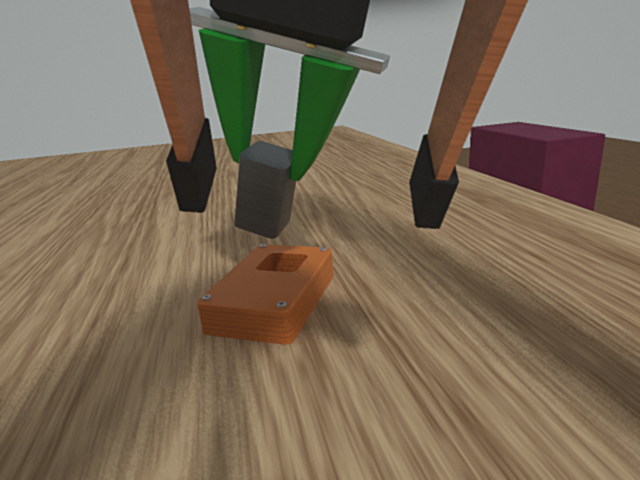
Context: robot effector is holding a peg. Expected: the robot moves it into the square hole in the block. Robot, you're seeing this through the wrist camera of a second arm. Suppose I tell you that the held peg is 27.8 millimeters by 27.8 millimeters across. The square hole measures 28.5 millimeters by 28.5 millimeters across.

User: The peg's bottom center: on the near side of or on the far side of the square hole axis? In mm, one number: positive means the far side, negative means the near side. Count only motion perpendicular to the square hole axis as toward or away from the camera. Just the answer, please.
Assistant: -10.7
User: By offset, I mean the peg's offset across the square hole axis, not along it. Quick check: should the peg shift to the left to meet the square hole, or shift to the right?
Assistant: It should shift to the right.
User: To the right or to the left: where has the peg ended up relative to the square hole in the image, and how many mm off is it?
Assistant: To the left, 9.2 mm
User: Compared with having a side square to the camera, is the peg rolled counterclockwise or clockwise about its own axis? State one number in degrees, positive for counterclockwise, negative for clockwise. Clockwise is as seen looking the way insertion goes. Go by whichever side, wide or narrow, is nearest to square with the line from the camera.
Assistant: -20
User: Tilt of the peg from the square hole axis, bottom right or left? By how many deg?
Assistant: left, 12°
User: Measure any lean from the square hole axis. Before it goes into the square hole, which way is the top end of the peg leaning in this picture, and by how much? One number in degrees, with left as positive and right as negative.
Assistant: -12°
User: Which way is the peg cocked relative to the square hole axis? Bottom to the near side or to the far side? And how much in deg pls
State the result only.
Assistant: far side, 15°
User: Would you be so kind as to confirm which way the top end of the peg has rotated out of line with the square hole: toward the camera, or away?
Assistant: Toward
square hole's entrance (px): (282, 262)
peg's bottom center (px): (262, 222)
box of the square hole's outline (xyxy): [253, 252, 309, 272]
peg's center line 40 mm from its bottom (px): (270, 162)
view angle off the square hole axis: 67°
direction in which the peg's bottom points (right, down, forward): [-0.18, 0.81, 0.55]
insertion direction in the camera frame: [0.07, 0.93, 0.36]
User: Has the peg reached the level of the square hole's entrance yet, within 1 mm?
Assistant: no
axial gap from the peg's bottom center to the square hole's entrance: 32.5 mm
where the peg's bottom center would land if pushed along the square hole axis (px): (268, 270)
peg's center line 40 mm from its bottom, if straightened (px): (254, 156)
